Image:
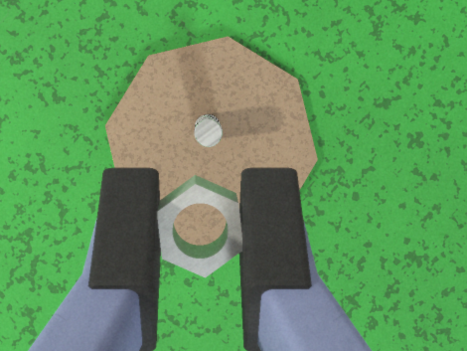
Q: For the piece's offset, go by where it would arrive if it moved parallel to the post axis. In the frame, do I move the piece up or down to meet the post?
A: up
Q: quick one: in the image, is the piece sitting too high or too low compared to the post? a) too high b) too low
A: b
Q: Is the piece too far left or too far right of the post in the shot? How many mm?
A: Left, 2 mm
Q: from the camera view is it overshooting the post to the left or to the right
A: to the left
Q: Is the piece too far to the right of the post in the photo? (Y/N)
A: N
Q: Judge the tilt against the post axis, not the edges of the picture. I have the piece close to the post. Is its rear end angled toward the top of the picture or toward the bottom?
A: Bottom
